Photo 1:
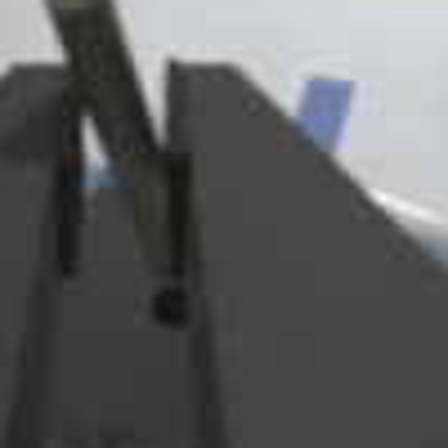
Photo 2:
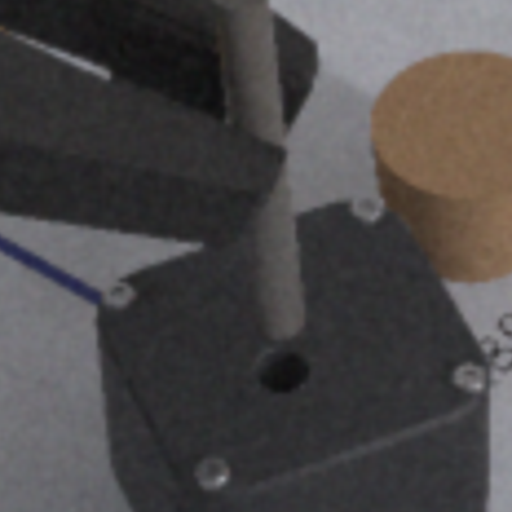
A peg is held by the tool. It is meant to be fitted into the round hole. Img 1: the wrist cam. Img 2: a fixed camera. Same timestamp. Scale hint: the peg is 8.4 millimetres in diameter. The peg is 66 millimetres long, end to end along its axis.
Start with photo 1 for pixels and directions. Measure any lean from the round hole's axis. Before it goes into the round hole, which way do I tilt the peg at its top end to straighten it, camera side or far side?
Far side

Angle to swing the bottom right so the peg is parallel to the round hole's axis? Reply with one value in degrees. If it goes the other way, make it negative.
-8
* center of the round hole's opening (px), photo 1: x=175, y=306
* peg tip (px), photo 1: x=172, y=264
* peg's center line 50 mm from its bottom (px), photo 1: x=104, y=72
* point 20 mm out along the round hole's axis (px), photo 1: x=170, y=236
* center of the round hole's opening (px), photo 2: x=281, y=369
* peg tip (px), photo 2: x=279, y=321
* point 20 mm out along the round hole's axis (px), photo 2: x=278, y=291
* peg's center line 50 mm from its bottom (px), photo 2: x=250, y=77
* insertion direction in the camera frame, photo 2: [0.05, 0.66, 0.75]
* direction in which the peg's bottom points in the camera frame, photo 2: [0.10, 0.77, 0.63]
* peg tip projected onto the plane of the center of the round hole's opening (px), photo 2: x=281, y=369
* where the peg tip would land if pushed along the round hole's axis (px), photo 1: x=175, y=306

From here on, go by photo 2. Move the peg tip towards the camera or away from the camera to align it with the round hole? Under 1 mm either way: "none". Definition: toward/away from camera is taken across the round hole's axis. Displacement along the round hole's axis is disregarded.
none
